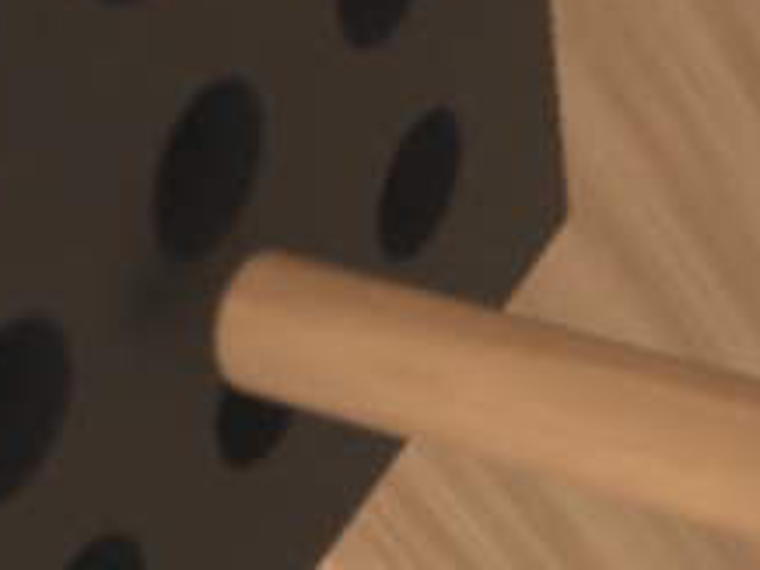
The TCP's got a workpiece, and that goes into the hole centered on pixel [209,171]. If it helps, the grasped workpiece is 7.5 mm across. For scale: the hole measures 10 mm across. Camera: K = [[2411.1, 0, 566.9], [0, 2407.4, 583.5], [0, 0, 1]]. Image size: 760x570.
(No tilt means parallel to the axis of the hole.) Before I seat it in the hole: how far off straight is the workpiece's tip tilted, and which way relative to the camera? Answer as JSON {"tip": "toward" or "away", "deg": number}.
{"tip": "away", "deg": 7}

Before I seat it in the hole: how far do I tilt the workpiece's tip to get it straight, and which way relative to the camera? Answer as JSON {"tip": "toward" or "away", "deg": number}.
{"tip": "toward", "deg": 7}

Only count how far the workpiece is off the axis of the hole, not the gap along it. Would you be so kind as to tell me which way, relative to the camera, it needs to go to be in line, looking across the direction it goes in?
Toward the camera

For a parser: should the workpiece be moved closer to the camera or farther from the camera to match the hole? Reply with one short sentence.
It should be moved closer to the camera.

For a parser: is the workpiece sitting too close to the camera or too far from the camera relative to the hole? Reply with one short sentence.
It is too far from the camera.

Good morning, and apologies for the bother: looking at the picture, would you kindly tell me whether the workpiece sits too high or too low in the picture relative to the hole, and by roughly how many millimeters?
Too low, by 6.4 mm

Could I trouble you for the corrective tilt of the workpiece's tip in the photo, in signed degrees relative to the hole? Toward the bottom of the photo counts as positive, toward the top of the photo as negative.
-5°
